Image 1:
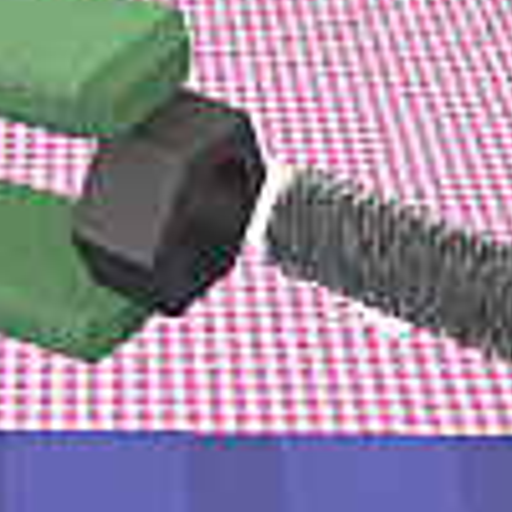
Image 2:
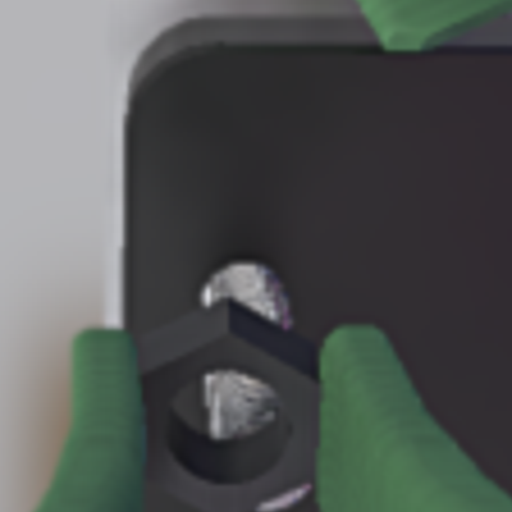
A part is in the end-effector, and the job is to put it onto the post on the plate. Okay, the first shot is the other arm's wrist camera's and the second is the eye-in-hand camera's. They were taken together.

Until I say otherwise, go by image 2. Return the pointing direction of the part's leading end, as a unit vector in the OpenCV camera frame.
[0.09, -0.29, 0.95]
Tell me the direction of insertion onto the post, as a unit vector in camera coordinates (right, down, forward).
[0.06, -0.29, 0.96]
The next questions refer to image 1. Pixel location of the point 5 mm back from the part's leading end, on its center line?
(164, 197)
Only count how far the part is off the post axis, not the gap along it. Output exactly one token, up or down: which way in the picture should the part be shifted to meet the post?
up
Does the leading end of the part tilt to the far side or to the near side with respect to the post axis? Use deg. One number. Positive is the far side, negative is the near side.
1
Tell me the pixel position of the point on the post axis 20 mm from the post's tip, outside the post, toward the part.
(101, 144)
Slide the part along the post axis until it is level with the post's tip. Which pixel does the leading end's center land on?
(236, 226)
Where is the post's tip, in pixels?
(290, 216)
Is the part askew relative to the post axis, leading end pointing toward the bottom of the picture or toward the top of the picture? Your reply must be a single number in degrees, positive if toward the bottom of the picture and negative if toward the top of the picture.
1
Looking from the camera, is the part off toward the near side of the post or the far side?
Near side
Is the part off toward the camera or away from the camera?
toward the camera
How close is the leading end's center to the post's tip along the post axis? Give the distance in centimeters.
0.21 cm
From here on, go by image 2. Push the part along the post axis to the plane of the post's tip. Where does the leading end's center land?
(224, 374)
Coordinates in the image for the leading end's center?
(225, 385)
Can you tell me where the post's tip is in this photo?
(264, 467)
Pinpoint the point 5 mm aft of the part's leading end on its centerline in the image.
(226, 410)
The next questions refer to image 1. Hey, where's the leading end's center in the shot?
(214, 218)
